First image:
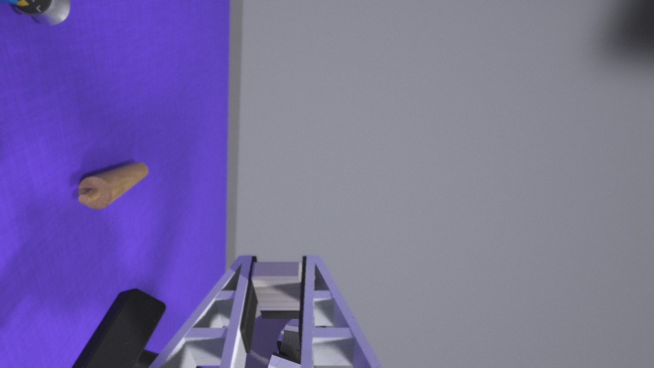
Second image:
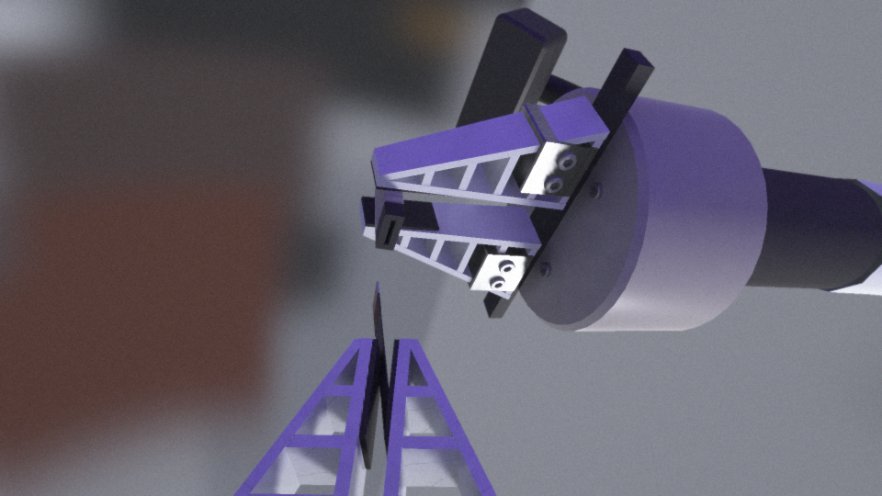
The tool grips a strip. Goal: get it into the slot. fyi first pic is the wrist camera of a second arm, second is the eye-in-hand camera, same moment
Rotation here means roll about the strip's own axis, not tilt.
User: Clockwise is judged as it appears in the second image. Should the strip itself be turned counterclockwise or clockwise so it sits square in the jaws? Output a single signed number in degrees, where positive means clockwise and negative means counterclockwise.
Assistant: -11

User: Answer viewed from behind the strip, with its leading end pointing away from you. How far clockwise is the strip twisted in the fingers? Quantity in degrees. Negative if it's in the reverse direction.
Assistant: +11
